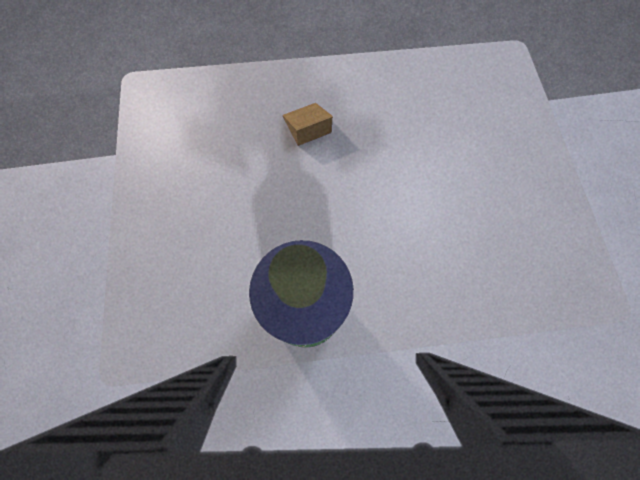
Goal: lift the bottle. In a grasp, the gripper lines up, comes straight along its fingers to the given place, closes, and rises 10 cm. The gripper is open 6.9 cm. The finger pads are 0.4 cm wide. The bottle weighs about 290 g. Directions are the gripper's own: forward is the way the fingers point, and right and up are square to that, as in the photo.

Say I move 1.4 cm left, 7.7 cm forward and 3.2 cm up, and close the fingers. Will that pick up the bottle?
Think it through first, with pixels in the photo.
Open fingertips: [240, 249] and [356, 247]
Their height above the table: 12.5 cm
Way in: clear.
The fingers overlap it by 3.9 cm from their tips.
Width at the pads: 2.4 cm
Once gripped, the pads press on it head-on.
Weight: about 290 g
Center of mass: [303, 300]
The pads can hold that.
Answer: Yes
